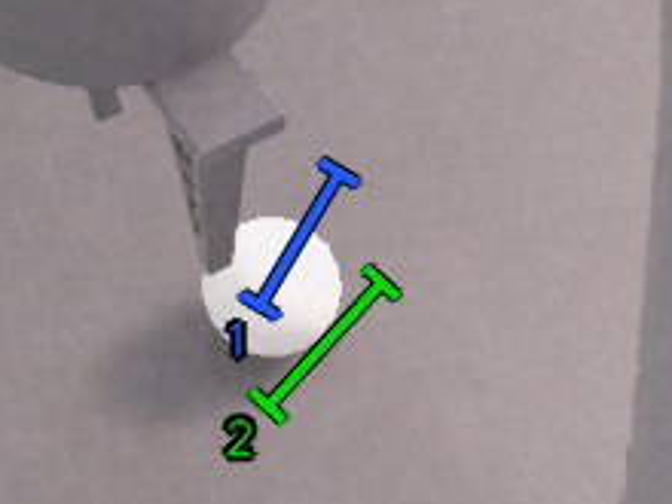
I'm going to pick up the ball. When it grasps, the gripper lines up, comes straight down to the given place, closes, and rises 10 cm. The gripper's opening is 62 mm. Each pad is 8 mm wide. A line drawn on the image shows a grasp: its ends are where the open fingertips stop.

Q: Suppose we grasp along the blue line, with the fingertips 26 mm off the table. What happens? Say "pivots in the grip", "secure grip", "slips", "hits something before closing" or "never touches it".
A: hits something before closing
